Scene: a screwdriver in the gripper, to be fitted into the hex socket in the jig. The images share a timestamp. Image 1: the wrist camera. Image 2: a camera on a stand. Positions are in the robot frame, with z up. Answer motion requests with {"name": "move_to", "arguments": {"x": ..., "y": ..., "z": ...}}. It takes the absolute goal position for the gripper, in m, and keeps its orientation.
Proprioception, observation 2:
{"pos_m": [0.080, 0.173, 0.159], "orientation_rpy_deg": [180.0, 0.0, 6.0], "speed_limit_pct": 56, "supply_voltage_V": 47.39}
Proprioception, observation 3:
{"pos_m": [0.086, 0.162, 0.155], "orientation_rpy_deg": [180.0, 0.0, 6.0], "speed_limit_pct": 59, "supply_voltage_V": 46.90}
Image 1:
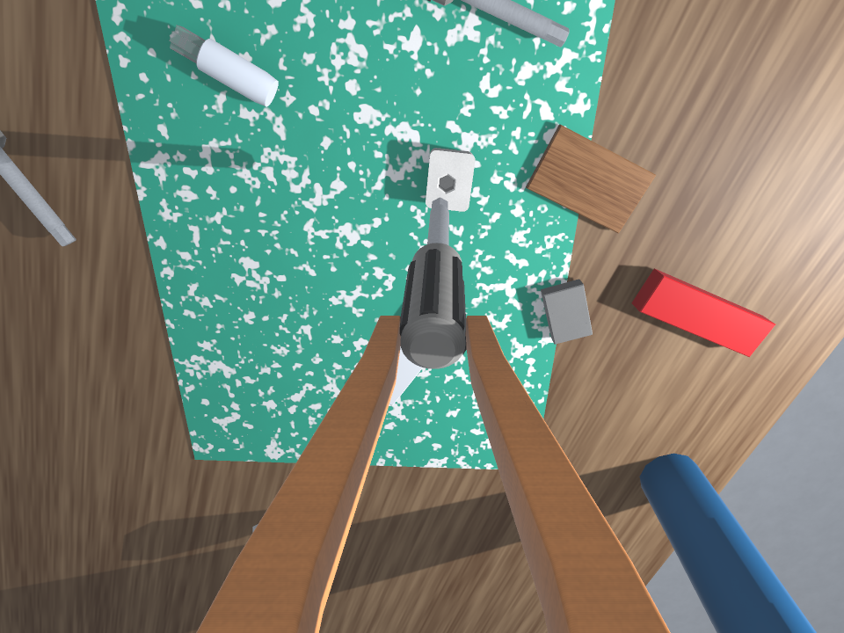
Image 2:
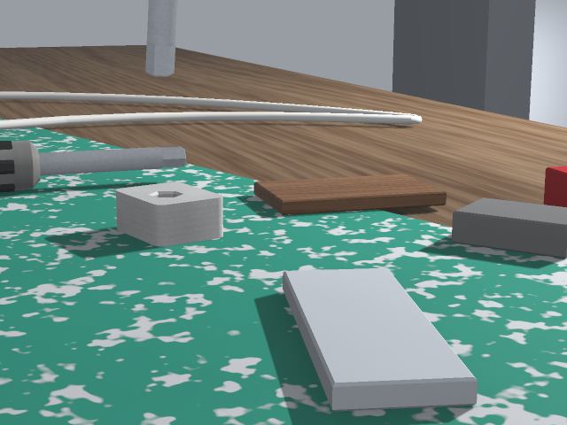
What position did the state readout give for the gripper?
[0.086, 0.162, 0.155]
